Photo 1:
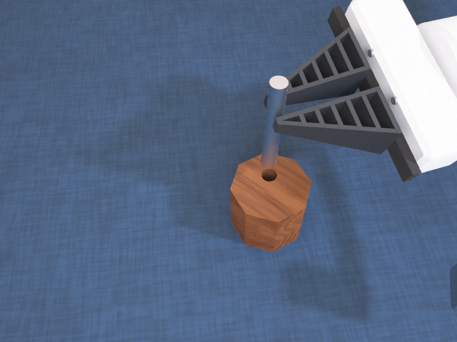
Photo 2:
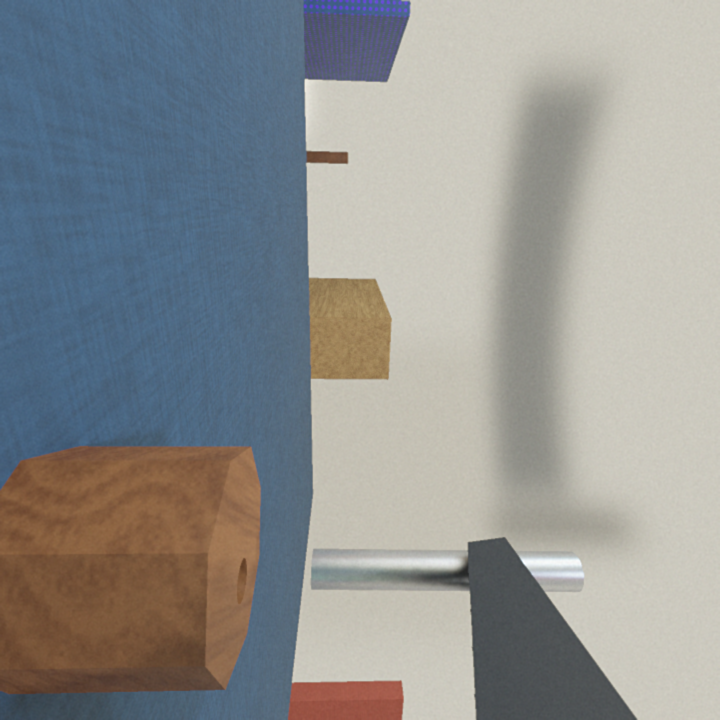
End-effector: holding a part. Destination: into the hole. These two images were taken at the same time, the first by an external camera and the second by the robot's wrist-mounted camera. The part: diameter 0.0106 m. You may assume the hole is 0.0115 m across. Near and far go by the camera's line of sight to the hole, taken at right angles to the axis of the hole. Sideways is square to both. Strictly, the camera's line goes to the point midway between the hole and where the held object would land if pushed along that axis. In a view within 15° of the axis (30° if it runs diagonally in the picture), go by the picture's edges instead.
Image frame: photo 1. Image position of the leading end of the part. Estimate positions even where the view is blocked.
(268,162)
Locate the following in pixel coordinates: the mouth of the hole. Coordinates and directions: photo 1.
(269,174)
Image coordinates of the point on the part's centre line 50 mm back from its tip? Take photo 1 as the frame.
(274,113)
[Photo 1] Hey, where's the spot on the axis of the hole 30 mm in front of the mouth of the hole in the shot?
(271,150)
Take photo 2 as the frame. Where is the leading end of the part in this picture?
(312,568)
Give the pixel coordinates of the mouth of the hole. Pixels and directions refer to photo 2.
(242,580)
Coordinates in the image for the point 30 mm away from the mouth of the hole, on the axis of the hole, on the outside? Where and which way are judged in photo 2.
(349,579)
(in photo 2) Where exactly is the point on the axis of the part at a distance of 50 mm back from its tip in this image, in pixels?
(487,570)
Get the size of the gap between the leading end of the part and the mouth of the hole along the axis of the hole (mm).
19.5 mm
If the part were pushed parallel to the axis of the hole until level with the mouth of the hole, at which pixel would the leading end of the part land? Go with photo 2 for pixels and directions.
(243,569)
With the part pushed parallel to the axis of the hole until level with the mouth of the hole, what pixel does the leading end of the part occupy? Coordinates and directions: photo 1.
(266,177)
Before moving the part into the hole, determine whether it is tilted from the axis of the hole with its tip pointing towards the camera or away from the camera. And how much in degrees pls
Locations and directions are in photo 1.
0°
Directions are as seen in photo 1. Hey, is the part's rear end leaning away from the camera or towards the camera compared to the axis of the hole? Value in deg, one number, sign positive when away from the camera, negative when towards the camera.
0
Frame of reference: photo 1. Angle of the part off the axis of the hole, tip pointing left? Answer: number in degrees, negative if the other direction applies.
1
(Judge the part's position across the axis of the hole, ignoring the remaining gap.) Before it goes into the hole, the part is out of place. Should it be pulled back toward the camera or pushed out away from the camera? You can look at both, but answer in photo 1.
Pushed out
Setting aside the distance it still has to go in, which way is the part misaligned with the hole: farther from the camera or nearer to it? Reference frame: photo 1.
Nearer
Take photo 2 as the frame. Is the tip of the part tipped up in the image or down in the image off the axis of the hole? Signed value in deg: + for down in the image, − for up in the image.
-1
